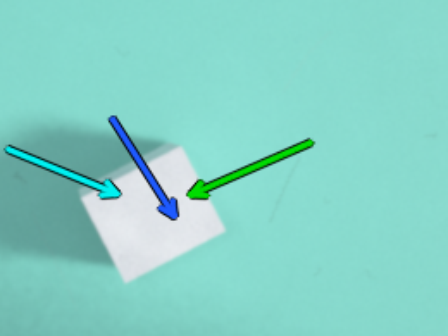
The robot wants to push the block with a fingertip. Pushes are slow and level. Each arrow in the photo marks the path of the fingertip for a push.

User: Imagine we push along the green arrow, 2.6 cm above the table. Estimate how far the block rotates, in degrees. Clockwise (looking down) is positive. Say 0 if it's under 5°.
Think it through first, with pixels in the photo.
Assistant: The push goes from (310, 142) to (191, 194).
In the photo, it goes mostly left.
The center of mass is at (148, 209). Projected to the push's height, it's at (151, 212).
The push's line passes through the center of mass.
Pushing left, through the center of mass, slides it with almost no turn.
Answer: 0
